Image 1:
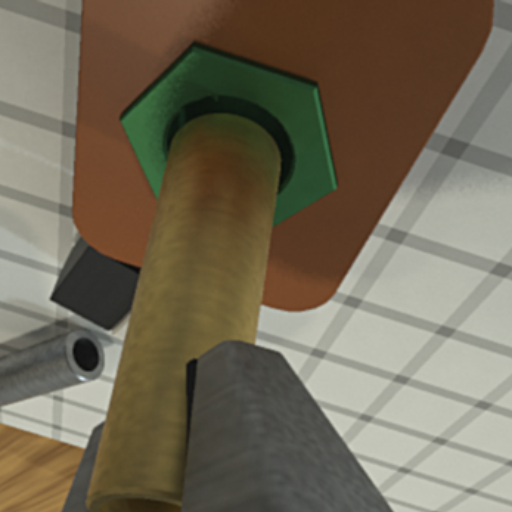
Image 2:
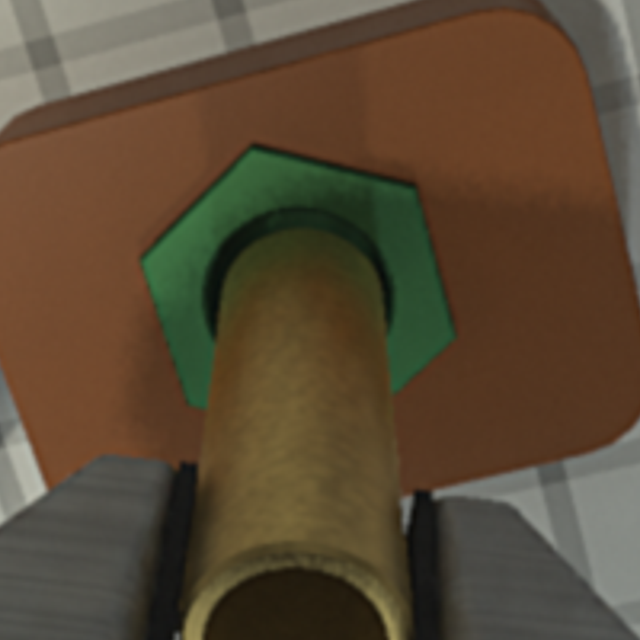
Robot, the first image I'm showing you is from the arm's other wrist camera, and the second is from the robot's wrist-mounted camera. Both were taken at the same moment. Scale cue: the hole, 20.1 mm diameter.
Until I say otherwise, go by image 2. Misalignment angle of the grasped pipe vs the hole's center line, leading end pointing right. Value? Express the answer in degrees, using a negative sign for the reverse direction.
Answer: -2
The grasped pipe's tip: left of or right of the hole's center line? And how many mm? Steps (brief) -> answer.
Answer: Leading end at (302, 303), hole at (298, 300)
Gap along the axis ≈ 2.0 mm
Pushed straight in, it lands at (302, 296)
Its miss has a component of 4.0 px right
Scale that way ≈ 9.22 px/mm
Offset = 4.0 / 9.22 = 0.4 mm
Answer: 0.4 mm right
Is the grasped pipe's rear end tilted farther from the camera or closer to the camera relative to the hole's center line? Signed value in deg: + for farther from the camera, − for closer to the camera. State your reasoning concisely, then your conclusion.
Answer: If it were straight, the grasped pipe would be seen about 20° from end-on
It's seen about 25° from end-on
Its rear end leans 25 - 20 = 5° farther from the camera, so its leading end points closer to the camera
Answer: 5
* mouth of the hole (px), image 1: (228, 155)
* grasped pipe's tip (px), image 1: (224, 161)
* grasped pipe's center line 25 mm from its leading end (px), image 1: (200, 290)
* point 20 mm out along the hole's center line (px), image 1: (198, 251)
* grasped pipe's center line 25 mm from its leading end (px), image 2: (299, 415)
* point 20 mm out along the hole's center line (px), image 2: (291, 371)
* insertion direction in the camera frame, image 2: [0.04, -0.32, 0.95]
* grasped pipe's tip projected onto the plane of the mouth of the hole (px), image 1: (227, 152)
